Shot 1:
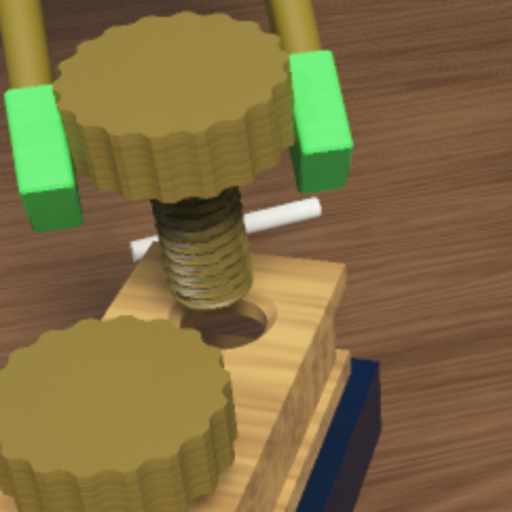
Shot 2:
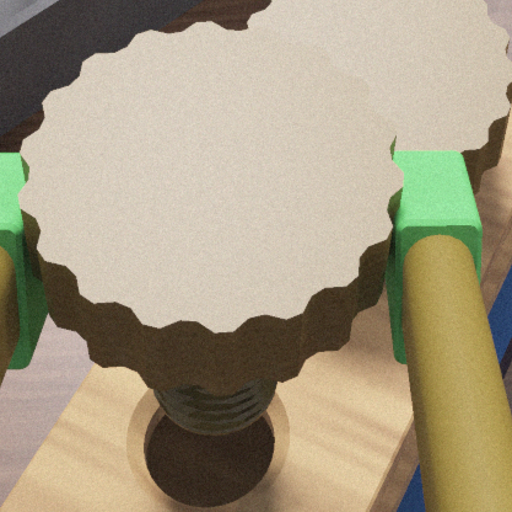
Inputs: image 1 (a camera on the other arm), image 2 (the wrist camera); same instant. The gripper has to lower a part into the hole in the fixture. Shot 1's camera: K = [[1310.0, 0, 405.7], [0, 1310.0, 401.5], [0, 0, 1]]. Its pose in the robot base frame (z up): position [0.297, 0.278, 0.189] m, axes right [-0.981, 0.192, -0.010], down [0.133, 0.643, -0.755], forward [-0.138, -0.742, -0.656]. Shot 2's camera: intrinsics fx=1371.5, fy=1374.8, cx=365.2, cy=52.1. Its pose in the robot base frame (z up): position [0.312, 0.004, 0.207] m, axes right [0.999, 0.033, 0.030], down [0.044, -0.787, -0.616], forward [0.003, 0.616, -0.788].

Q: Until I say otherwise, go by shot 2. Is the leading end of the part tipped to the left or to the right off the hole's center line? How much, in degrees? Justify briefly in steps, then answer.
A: Leading end at x=215, y=379
30 mm back along its center line: x=214, y=245
If it were straight, that would be at x=200, y=259
The difference has a component of 16.1 px to the right
At about 9.35 px/mm, that's 16.1 / 9.35 = 1.7 mm
Its top leans asin(1.7 / 30) = 3° that way, so its leading end points to the left
=> 3° left
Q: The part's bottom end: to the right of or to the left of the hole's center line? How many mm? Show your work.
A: Leading end at x=215, y=379, hole at x=208, y=436
Gap along the axis ≈ 10.0 mm
Pushed straight in, it lands at x=220, y=412
Its miss has a component of 14.9 px to the right
Scale that way ≈ 7.8 px/mm
Offset = 14.9 / 7.8 = 1.9 mm
=> 1.9 mm right
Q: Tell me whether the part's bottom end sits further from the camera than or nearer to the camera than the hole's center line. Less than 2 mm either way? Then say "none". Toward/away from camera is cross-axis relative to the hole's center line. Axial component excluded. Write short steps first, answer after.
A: Shot 2: leading end at x=215, y=379, hole at x=208, y=436
Shot 1: leading end at x=212, y=284, hole at x=222, y=316
Let g be the gap along the axis, d the offset away from shot 2's camera, and s the offset to the right in shot 2
s ≈ 1.9 mm
In shot 2 it looks 6.6 mm out along the axis: 0.39 g + 0.92 d - 0.01 s = 6.6
In shot 1 it looks 6.0 mm out along the axis: 0.8 g - 0.58 d - 0.15 s = 6.0
Solving: g = 10.0 mm, d = 3.0 mm
=> further
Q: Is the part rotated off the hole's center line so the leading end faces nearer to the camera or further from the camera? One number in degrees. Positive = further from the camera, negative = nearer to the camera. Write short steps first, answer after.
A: If it were straight, the part would be seen about 25° from end-on
It's seen about 28° from end-on
Its top leans 28 - 25 = 3° further from the camera, so its leading end points nearer to the camera
=> -3
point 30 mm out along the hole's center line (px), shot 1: x=205, y=181
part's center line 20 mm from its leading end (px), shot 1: x=195, y=196
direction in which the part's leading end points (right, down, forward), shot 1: [0.04, 0.71, 0.71]
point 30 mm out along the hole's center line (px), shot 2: x=192, y=330
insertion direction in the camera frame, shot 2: [-0.03, 0.62, 0.79]
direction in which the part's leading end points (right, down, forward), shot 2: [-0.08, 0.66, 0.75]
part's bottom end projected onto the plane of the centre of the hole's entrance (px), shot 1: x=217, y=327
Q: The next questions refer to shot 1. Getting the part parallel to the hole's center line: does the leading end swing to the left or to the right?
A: left
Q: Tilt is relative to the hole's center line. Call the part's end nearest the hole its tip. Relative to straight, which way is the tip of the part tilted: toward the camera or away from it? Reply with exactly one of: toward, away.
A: away
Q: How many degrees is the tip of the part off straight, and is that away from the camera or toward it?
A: 4°, away from the camera
